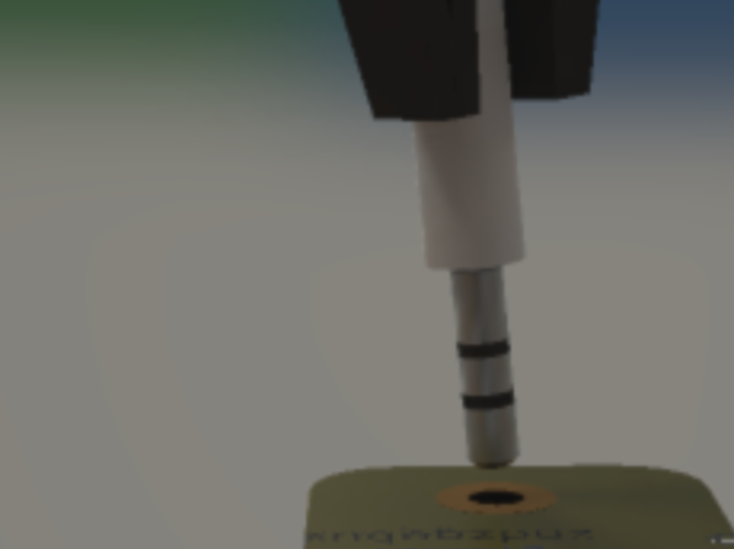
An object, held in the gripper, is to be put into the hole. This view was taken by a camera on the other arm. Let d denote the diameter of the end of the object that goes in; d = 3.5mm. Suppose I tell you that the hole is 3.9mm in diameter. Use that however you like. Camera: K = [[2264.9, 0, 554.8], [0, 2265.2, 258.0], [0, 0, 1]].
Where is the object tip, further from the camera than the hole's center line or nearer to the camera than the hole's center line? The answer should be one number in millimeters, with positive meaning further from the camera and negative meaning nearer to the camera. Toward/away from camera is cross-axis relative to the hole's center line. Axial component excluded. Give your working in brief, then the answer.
Tip at [494, 464], hole at [496, 498]
Gap along the axis ≈ 2.3 mm
Pushed straight in, it lands at [494, 497]
Its miss has a component of 0.5 px further from the camera
Scale that way ≈ 3.84 px/mm
Offset = 0.5 / 3.84 = 0.1 mm
Final answer: 0.1
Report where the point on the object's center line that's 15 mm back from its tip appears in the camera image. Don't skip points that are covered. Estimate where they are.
[473, 245]
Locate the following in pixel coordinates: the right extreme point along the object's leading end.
[512, 462]
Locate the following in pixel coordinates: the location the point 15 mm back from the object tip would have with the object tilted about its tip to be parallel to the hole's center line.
[496, 244]
